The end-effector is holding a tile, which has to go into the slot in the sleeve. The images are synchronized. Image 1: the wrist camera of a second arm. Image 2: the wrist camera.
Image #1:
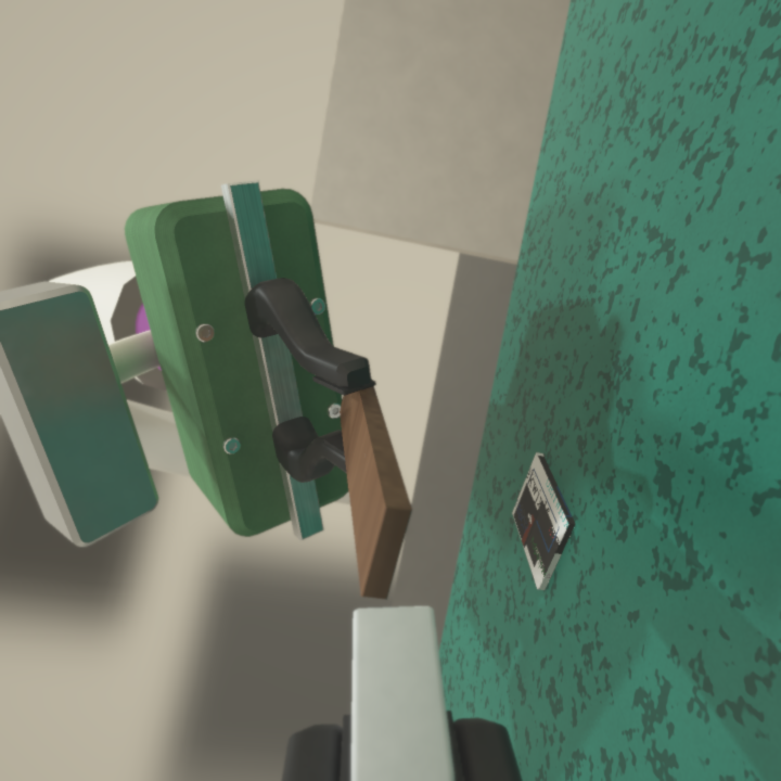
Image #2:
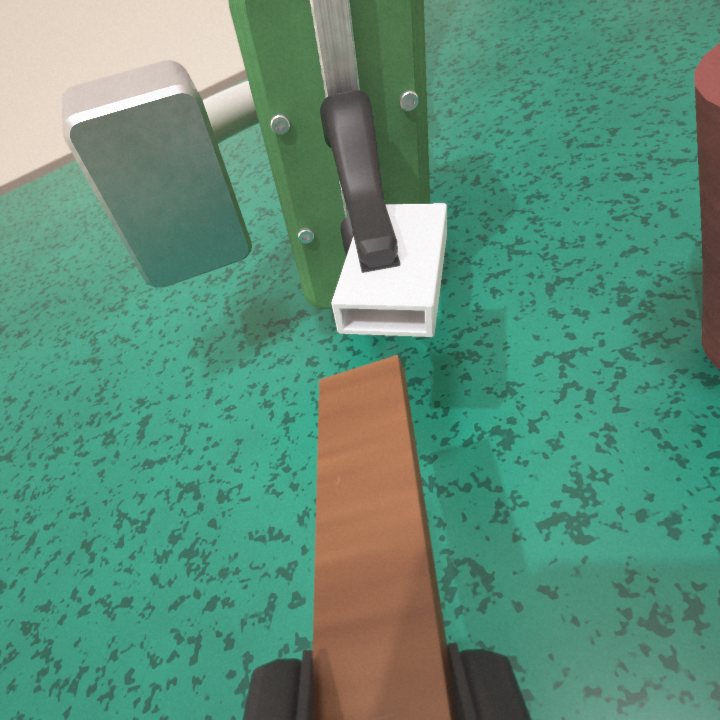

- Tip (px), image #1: (386, 554)
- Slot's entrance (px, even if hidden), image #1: (392, 658)
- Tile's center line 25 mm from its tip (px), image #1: (370, 473)
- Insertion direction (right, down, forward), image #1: [0.04, 0.54, -0.84]
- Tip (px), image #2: (361, 373)
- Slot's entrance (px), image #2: (383, 320)
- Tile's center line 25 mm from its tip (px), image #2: (369, 489)
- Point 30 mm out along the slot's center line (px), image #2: (355, 445)
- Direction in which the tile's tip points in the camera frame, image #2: [-0.04, -0.66, 0.75]
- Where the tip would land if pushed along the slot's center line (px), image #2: (374, 319)
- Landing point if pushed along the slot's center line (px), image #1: (390, 650)

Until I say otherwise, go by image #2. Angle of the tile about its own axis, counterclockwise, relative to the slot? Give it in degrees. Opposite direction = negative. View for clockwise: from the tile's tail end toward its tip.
15

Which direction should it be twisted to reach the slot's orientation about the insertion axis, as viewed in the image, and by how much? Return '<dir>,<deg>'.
clockwise,15

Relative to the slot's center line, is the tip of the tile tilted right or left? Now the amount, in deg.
12° left

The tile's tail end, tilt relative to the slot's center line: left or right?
Right

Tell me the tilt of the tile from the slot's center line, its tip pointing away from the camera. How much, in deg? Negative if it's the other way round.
8

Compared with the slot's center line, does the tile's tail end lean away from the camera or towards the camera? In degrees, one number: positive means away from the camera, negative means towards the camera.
-8

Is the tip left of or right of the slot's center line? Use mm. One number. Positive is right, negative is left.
-1.7

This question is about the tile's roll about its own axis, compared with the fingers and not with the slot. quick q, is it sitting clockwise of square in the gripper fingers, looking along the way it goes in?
no

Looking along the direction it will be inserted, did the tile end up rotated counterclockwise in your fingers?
Yes

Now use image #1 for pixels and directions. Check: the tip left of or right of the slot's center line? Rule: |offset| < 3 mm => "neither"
neither
